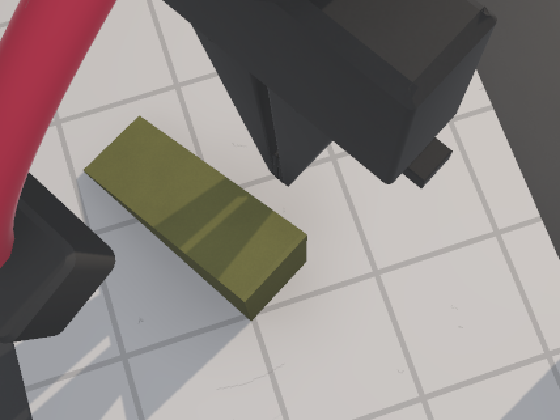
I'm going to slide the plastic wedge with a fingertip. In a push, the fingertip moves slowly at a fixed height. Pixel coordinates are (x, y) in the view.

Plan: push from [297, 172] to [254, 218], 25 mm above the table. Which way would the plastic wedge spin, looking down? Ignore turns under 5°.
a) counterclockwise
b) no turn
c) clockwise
c
